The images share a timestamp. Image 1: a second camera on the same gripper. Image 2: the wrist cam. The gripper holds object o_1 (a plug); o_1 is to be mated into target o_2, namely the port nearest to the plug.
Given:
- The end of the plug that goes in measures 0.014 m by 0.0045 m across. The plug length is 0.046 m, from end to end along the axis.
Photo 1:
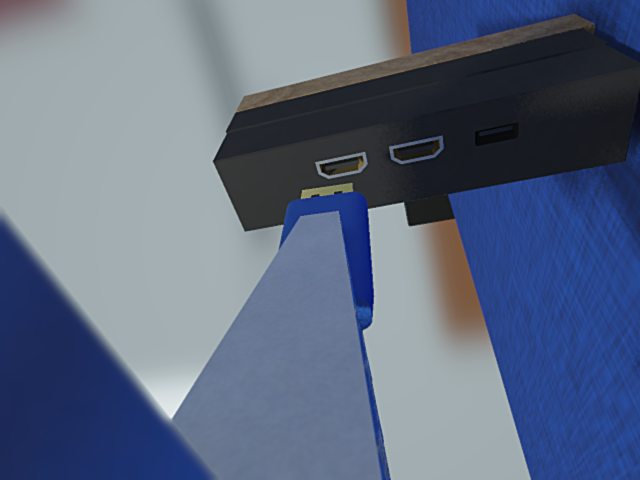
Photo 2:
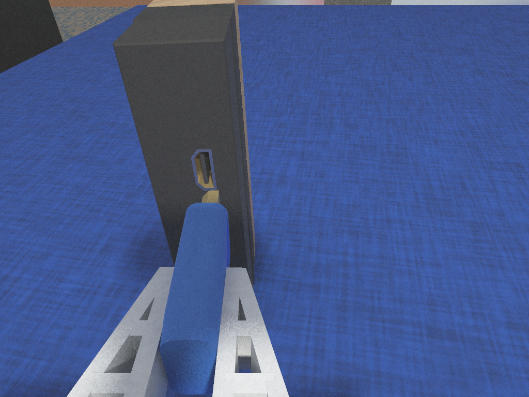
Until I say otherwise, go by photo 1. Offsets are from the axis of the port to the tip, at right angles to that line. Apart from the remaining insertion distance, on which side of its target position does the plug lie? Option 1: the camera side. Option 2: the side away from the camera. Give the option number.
1
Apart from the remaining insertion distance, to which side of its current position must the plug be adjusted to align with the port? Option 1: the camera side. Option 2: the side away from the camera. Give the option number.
2
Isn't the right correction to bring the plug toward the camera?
No
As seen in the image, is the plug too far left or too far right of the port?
Too far left
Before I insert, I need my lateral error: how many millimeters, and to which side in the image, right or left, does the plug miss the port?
3.8 mm, left
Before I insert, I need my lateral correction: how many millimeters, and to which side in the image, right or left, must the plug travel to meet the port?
3.8 mm, right
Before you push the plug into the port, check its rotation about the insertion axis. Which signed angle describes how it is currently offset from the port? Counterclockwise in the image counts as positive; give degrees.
-3°
